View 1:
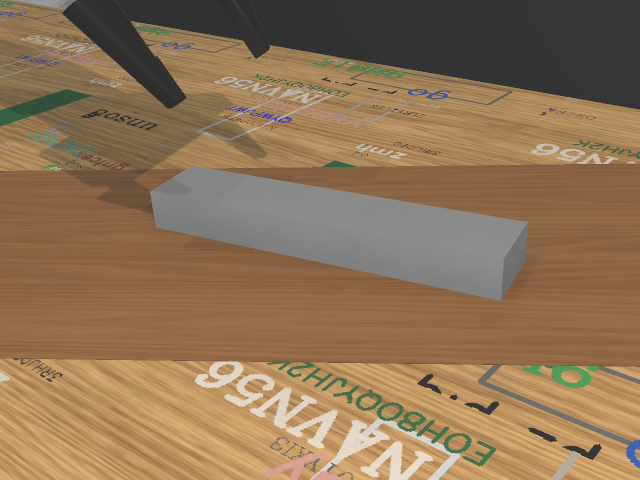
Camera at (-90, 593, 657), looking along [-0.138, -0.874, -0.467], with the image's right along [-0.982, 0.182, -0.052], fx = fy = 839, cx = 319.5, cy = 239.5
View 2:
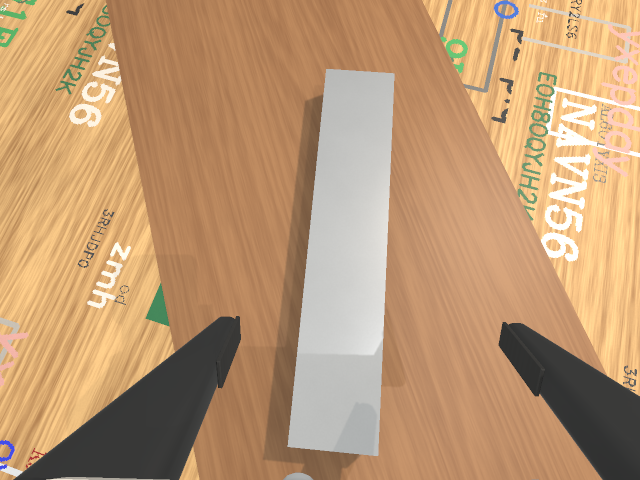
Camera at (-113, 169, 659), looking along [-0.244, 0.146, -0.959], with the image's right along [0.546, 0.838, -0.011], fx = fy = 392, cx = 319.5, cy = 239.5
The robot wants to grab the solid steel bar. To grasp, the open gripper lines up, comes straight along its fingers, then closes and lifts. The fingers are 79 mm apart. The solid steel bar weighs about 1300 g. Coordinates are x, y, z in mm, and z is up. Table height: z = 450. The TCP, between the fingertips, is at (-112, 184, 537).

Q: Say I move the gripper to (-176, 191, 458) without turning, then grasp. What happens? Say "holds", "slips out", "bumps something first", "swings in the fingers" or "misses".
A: bumps something first

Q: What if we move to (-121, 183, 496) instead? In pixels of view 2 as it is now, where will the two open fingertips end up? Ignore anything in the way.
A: (245, 315) and (438, 320)

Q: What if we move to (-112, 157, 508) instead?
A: (191, 374) and (408, 380)

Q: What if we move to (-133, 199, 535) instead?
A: (248, 247) and (490, 251)

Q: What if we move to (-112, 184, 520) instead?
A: (250, 330) and (479, 336)

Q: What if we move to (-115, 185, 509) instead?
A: (251, 323) and (462, 327)

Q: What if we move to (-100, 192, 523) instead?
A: (285, 348) and (523, 354)

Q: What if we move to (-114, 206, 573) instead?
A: (283, 254) and (636, 261)

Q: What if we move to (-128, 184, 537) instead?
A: (214, 282) and (465, 287)
